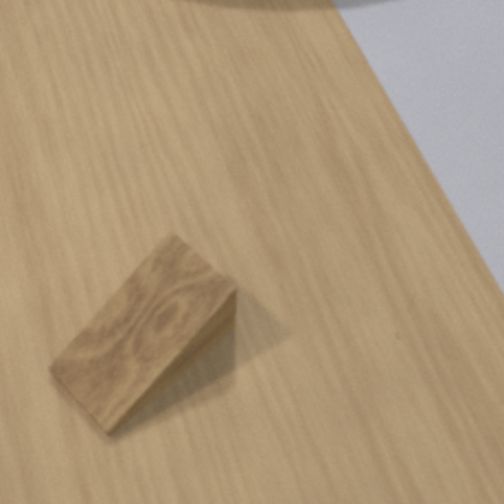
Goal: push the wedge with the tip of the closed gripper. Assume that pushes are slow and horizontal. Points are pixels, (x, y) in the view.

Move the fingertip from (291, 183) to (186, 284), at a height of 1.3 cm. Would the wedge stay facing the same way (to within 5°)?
Yes
